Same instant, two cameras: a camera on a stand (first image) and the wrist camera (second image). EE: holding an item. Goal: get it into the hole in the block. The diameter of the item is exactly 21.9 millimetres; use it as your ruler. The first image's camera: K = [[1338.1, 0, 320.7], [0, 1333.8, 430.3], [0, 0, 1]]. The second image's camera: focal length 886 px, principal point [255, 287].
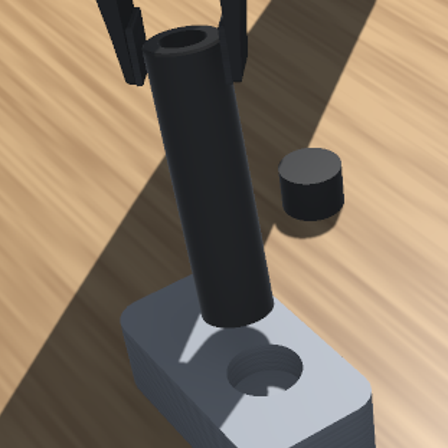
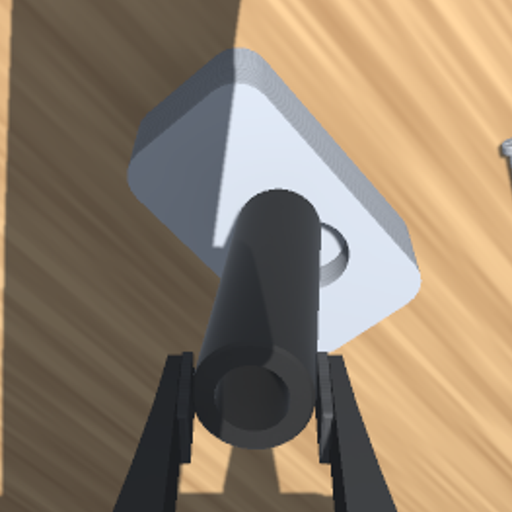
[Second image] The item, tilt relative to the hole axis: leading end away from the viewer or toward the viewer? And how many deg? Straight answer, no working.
10° away
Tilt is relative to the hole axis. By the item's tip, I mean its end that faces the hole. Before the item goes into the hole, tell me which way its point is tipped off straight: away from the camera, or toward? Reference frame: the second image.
Away
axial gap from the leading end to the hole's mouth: 11 mm
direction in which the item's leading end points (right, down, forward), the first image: [0.14, 0.81, 0.57]
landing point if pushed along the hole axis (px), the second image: [277, 208]
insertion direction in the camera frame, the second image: [0.00, -0.56, 0.83]
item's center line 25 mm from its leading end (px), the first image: [222, 234]
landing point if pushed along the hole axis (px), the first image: [242, 336]
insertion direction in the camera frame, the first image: [0.08, 0.70, 0.71]
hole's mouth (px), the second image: [308, 256]
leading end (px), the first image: [237, 308]
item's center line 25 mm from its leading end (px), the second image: [272, 267]
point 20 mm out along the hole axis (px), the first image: [257, 318]
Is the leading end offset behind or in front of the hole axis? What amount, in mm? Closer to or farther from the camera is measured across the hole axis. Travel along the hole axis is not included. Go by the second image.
16 mm in front
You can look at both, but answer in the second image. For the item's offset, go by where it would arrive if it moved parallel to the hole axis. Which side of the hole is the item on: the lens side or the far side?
the lens side
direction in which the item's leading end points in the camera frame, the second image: [0.08, -0.41, 0.91]
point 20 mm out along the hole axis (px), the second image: [312, 297]
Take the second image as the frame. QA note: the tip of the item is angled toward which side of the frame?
Right
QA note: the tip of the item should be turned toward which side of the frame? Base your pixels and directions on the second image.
Left
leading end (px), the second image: [278, 229]
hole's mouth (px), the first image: [264, 369]
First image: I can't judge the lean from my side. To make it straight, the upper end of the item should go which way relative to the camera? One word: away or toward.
toward
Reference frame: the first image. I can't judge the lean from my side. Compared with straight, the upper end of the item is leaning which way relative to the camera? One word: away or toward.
away
